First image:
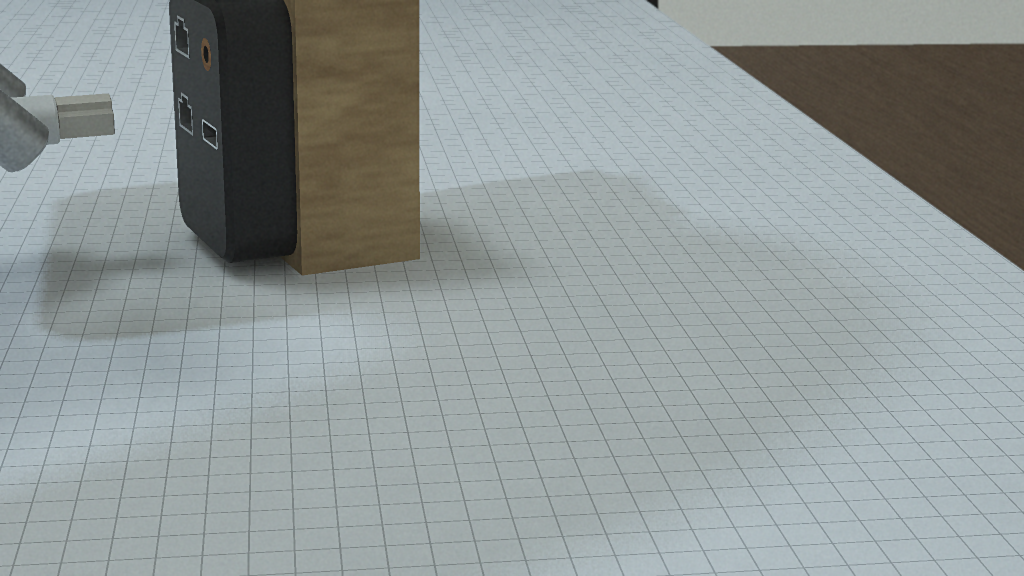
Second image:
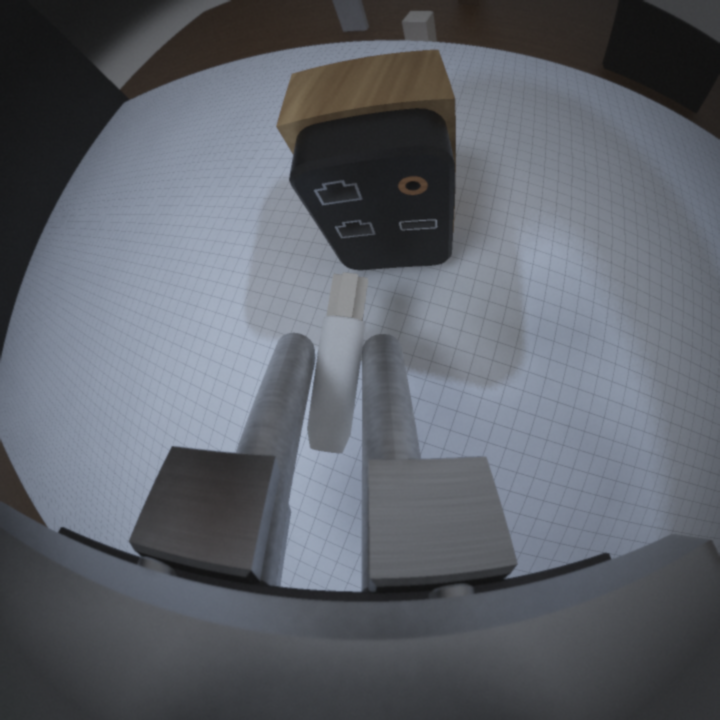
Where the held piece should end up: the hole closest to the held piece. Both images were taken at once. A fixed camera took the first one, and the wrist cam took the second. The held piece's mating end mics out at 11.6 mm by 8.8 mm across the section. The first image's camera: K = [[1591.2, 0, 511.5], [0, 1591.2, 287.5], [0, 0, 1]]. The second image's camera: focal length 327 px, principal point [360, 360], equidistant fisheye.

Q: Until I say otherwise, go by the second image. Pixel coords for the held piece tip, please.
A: [351, 278]

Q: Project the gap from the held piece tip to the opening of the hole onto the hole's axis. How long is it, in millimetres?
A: 21.0 mm

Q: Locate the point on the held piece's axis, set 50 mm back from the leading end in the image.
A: [329, 428]

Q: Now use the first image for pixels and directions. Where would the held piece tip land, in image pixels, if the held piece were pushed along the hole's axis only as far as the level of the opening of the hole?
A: [184, 108]

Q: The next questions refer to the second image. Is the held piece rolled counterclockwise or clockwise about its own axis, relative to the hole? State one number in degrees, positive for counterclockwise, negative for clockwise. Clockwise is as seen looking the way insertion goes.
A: -13

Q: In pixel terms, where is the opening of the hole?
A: [355, 230]

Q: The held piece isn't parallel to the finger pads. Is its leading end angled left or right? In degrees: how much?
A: Right, 7 degrees

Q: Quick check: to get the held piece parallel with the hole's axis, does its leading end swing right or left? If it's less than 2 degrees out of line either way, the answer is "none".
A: Left

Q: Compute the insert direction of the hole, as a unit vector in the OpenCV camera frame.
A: [0.01, -0.98, 0.18]

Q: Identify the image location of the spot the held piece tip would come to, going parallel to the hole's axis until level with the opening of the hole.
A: [352, 227]

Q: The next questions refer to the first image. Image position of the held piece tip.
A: [111, 114]

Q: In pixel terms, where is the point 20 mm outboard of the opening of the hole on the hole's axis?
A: [116, 122]

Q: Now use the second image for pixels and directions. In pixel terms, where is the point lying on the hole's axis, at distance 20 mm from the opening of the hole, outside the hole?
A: [354, 278]

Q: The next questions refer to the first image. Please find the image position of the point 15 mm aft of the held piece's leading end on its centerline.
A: [56, 119]

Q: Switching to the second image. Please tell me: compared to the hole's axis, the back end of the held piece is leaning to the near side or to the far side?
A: Far side

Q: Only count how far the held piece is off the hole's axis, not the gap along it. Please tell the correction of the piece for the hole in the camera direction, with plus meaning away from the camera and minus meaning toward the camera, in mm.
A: +2.0 mm

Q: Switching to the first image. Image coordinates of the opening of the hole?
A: [185, 116]

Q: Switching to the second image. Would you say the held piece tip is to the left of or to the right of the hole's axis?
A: Left
